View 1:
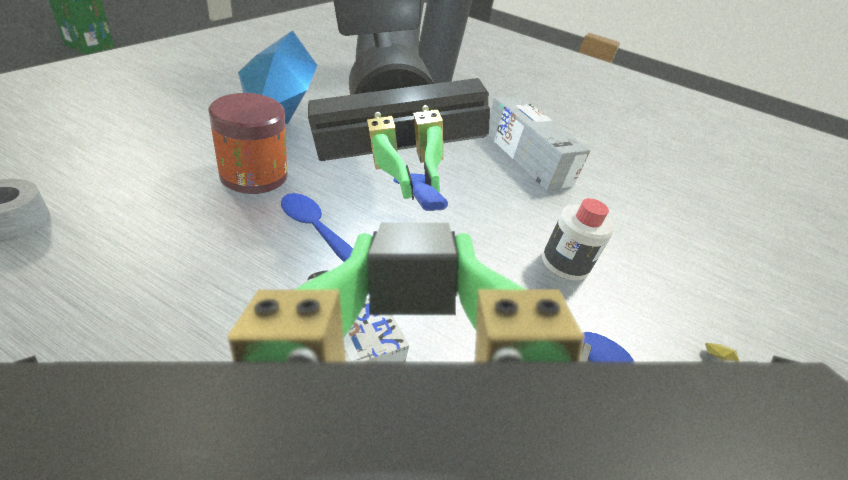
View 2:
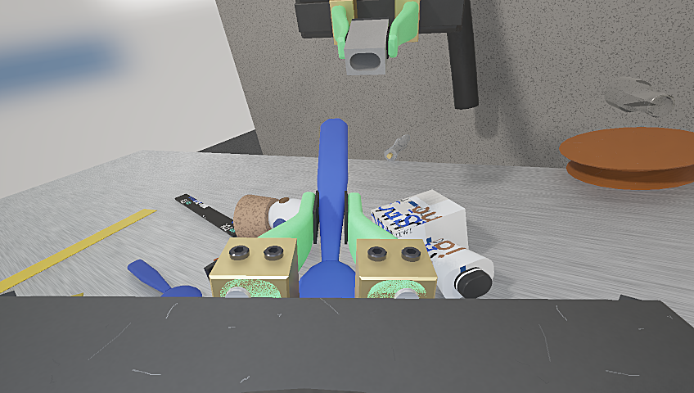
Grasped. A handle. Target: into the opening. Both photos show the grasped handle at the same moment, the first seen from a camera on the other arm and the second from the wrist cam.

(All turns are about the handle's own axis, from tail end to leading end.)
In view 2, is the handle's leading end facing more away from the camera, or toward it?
away
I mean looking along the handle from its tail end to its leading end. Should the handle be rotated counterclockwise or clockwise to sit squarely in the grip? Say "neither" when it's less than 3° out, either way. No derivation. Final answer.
clockwise
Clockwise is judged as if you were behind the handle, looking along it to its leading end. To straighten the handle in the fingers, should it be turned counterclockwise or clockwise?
clockwise
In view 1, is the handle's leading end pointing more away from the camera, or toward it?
toward
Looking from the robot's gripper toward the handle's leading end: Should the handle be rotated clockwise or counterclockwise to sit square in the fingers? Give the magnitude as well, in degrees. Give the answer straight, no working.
clockwise, 5°
